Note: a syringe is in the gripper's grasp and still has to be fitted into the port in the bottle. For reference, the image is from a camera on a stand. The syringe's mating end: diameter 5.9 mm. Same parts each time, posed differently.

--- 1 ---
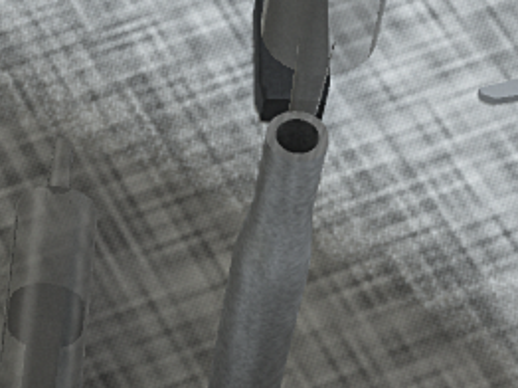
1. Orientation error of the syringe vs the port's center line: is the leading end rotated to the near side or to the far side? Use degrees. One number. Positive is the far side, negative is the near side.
0
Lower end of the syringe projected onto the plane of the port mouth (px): x=297, y=138
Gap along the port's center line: 8.0 mm

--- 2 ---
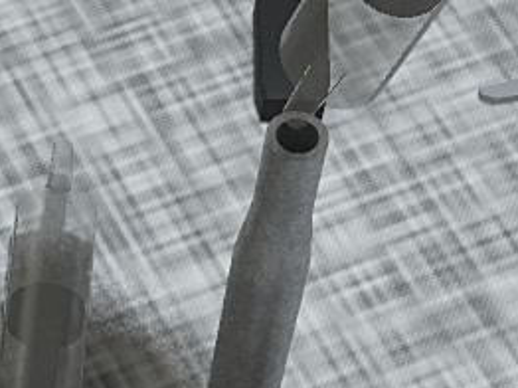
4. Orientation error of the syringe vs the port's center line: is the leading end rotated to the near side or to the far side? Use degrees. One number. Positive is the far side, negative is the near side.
7
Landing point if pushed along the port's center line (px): x=291, y=132
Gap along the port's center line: 4.4 mm

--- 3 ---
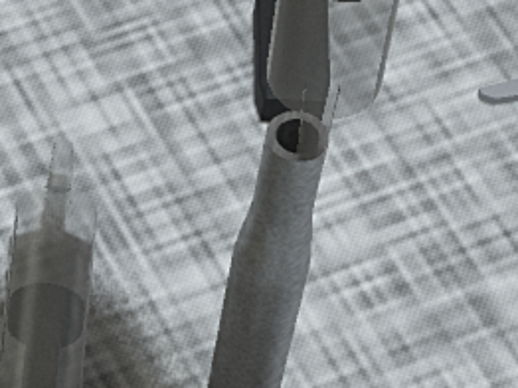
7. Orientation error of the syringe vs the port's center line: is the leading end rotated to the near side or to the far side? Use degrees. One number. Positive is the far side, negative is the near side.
0
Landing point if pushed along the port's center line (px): x=311, y=150
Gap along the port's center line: 0.2 mm

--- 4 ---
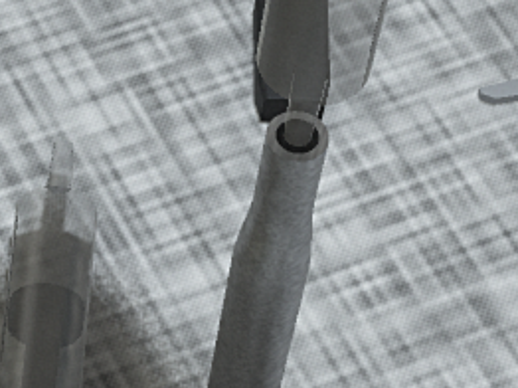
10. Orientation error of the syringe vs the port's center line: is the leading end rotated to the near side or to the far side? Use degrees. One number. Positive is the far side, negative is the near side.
0
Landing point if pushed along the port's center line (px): x=297, y=136
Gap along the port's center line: 0.1 mm

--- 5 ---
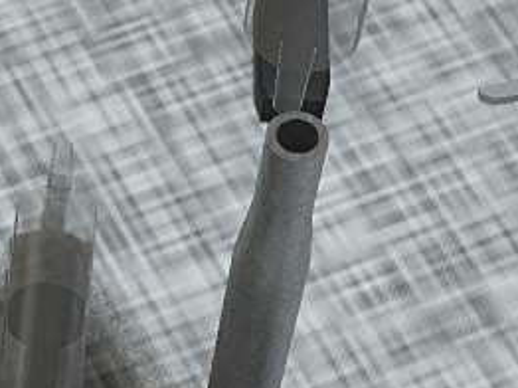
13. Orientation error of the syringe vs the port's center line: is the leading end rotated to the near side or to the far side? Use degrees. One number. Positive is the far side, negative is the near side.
0
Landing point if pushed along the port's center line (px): x=278, y=145
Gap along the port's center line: 10.5 mm

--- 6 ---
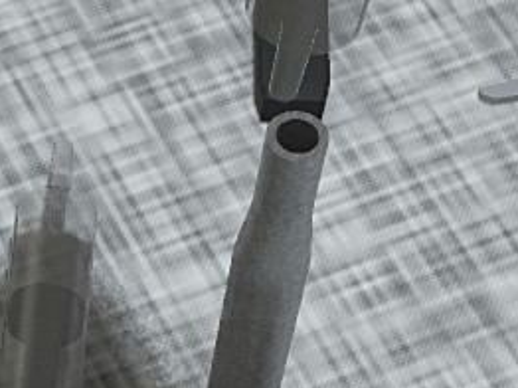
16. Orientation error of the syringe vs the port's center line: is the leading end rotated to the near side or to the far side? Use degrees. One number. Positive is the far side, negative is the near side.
-2
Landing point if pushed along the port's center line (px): x=271, y=146
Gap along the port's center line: 14.5 mm

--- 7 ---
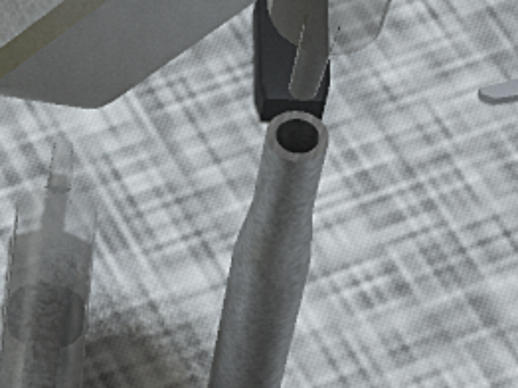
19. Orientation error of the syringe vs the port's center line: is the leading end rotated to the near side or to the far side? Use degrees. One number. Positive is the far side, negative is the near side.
-1
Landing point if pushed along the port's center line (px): x=294, y=128
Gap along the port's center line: 10.2 mm
